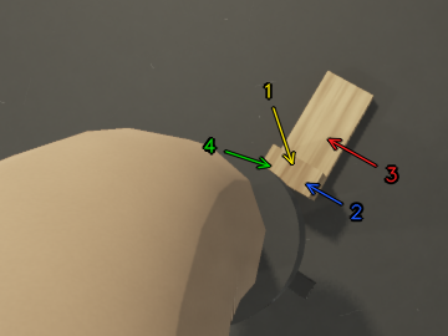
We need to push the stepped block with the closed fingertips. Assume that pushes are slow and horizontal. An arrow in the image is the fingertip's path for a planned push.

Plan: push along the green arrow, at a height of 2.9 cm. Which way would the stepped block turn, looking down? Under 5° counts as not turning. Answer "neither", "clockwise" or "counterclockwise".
counterclockwise
